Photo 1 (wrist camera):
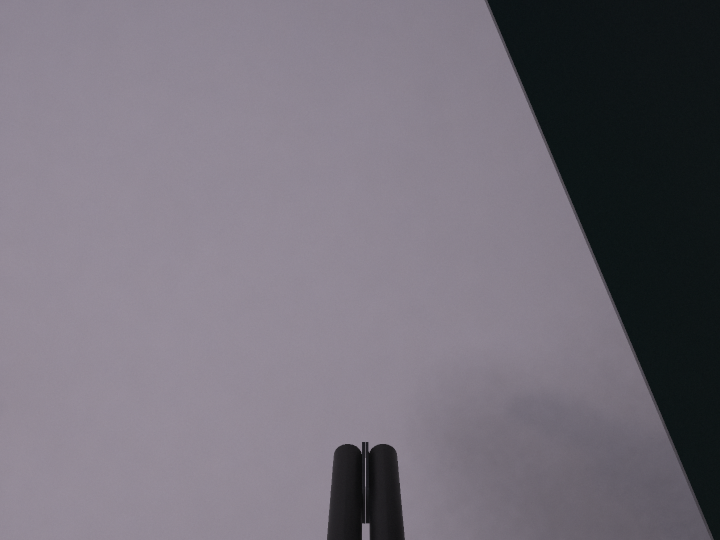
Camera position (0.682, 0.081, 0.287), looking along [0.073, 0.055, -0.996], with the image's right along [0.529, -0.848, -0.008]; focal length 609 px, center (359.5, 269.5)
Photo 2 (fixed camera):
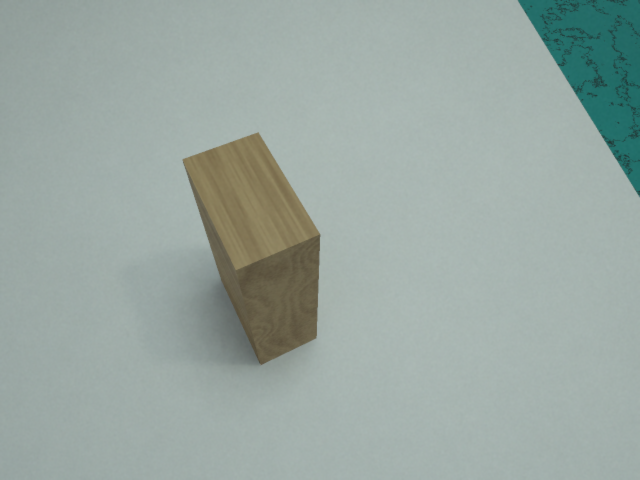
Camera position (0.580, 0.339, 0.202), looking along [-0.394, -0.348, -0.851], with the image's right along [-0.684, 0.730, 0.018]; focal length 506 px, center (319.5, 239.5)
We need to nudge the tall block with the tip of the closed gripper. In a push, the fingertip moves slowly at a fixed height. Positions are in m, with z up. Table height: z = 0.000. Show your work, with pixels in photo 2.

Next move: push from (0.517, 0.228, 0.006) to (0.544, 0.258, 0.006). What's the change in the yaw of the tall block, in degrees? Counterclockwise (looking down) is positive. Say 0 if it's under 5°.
Center of mass: (259, 262)
Path: (226, 236) to (226, 318)
Looking along the push, its line passes 0.017 m right of the center of mass.
Pushing on the right turns it counterclockwise.
Answer: 31
